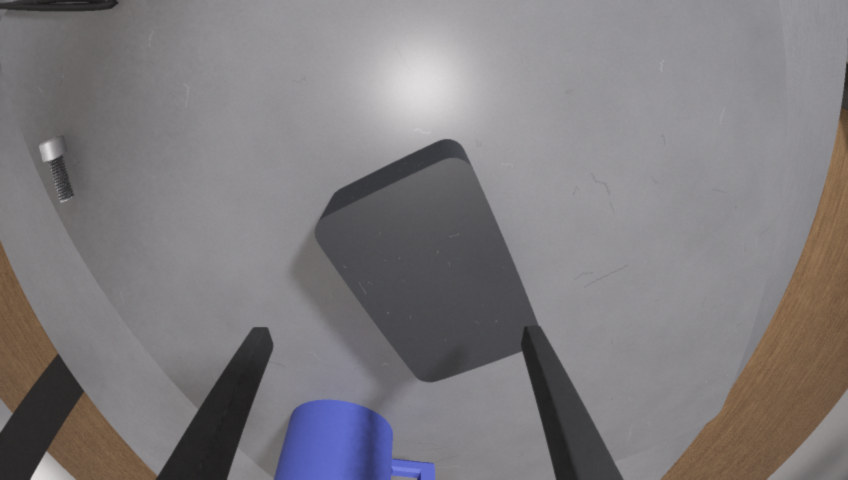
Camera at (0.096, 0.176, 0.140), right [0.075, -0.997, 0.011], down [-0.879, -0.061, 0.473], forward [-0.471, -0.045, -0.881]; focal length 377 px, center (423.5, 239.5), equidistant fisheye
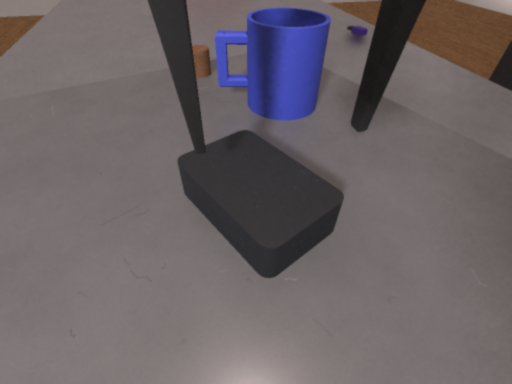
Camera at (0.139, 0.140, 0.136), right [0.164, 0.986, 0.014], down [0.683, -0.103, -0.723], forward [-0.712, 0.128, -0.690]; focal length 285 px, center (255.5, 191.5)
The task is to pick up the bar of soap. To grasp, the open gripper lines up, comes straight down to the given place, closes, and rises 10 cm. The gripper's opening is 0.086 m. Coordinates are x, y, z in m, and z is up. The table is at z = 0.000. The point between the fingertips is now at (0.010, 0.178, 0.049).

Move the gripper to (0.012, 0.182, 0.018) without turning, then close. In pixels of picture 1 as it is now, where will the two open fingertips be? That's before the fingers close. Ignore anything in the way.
(284, 278) and (496, 276)

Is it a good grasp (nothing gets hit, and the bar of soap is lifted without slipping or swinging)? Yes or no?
No
